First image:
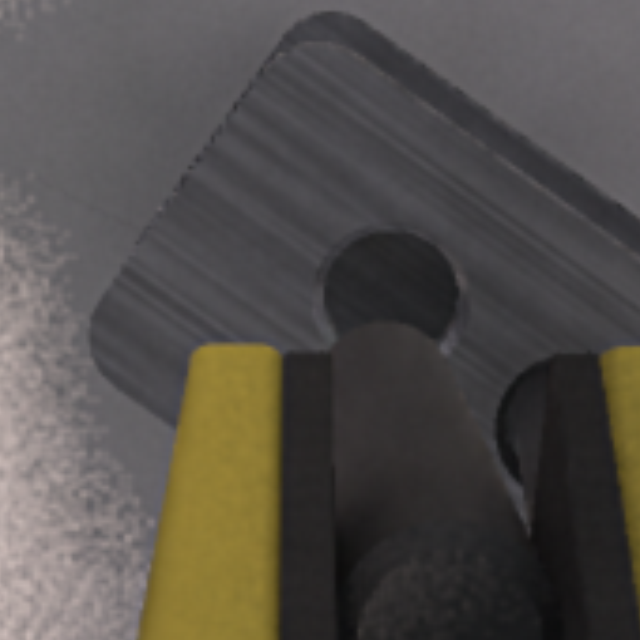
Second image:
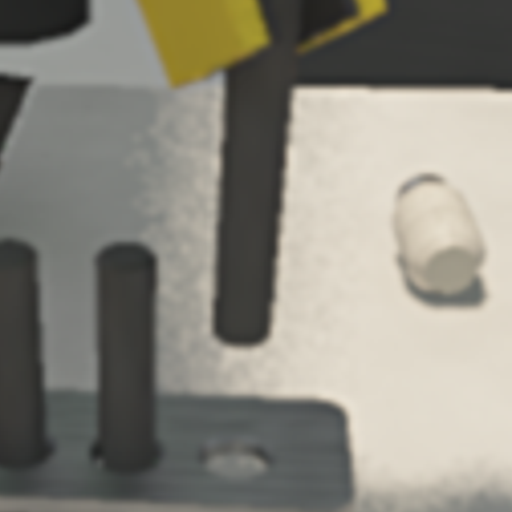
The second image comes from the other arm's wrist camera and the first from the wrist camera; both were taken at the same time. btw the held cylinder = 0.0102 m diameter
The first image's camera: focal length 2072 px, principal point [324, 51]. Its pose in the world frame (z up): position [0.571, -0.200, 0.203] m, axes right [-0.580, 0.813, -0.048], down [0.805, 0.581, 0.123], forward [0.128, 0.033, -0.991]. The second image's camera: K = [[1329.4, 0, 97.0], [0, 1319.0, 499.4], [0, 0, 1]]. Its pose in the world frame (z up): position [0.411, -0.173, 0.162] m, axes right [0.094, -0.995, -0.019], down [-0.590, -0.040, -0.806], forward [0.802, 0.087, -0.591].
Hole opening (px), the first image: [391, 300]
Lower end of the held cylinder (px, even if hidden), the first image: [384, 387]
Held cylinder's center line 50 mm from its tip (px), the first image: [428, 559]
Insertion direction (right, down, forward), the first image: [0.05, -0.12, 0.99]
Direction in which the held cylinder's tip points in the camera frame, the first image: [-0.02, -0.01, 1.00]
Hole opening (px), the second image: [237, 455]
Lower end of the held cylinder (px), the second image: [241, 334]
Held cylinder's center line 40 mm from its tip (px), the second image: [257, 114]
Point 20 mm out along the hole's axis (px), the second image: [242, 358]
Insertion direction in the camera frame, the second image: [0.02, 0.81, 0.59]
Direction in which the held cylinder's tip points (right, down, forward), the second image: [0.02, 0.72, 0.69]
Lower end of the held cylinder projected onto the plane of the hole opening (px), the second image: [235, 453]
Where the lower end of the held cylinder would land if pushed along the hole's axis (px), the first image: [389, 308]

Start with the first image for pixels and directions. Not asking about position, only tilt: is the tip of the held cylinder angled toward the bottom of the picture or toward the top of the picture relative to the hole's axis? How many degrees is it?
Down, 6°

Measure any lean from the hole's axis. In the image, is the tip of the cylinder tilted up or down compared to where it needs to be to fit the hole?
down

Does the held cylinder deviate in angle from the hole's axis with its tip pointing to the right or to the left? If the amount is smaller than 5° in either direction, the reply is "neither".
neither

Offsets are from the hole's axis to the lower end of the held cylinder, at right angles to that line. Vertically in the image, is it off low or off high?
Low

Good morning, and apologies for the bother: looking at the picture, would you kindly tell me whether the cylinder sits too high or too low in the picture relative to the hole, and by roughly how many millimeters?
Too low, by 0.7 mm
